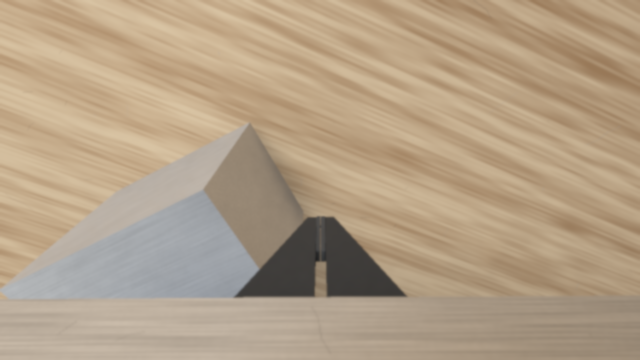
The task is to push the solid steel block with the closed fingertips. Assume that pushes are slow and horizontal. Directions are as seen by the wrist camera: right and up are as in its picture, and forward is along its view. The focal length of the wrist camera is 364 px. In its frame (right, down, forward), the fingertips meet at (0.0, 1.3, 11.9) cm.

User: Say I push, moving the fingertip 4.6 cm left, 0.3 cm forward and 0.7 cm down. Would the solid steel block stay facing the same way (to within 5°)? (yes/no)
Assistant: no

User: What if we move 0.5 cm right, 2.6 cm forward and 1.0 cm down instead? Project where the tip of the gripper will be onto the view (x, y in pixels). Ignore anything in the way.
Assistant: (333, 237)

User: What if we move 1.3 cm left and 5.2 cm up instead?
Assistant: (281, 62)

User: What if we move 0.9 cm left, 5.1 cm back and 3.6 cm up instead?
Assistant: (273, 59)

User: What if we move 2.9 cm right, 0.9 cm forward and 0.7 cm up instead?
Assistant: (402, 199)

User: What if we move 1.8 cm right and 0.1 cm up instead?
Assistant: (375, 218)

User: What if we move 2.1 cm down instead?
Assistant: (321, 286)

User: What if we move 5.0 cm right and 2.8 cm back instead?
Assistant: (521, 233)

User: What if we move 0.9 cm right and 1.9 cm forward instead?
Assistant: (345, 215)
